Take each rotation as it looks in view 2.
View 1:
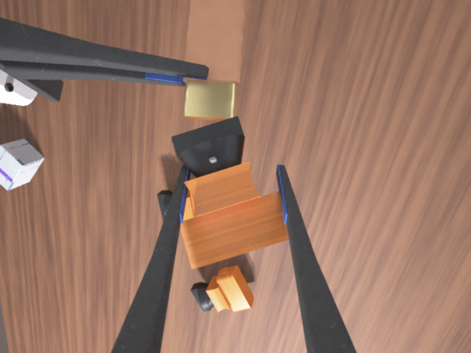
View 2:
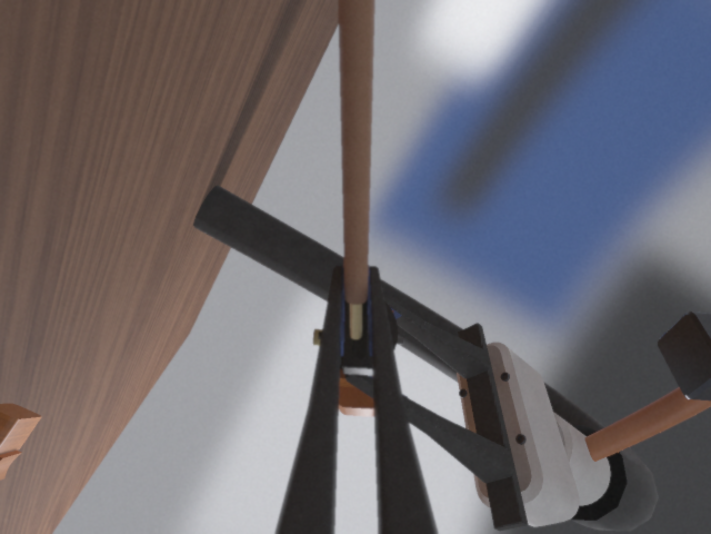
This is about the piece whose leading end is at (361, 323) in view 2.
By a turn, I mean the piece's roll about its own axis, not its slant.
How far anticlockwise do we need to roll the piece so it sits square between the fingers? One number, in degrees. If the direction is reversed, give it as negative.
4
